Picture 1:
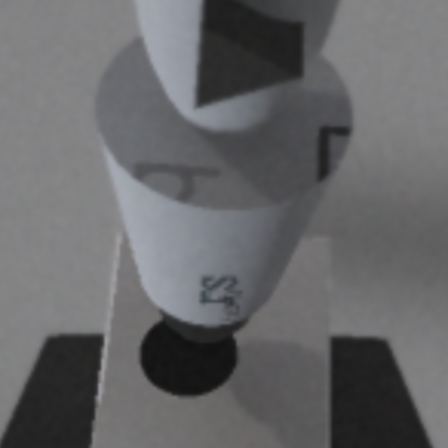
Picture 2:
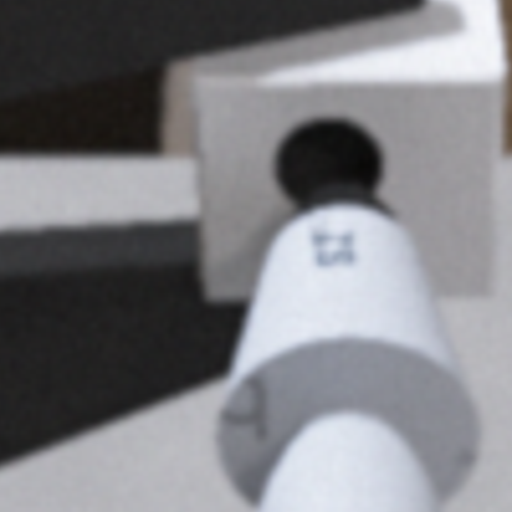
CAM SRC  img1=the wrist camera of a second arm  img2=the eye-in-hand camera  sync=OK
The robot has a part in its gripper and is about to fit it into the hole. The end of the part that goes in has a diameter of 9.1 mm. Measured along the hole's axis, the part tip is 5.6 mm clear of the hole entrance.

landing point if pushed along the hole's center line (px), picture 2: [342, 181]
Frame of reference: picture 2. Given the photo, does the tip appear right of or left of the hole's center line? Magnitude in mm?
1 mm right
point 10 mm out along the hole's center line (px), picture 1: [186, 294]
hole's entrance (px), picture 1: [188, 353]
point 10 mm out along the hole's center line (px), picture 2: [329, 230]
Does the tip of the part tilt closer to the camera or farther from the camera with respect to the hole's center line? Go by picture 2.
closer
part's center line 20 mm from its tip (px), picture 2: [346, 371]
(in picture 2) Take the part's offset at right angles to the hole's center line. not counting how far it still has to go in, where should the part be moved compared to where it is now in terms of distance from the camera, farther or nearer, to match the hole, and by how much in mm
nearer, 1 mm
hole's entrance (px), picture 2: [329, 166]
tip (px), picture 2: [343, 217]
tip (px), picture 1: [204, 312]
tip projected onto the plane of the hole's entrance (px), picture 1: [205, 344]
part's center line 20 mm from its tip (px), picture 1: [218, 174]
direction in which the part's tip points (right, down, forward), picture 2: [-0.01, -0.71, 0.70]
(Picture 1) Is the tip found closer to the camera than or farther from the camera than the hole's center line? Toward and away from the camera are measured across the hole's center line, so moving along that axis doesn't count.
farther
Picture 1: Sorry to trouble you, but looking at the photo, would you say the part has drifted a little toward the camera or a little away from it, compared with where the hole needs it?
away
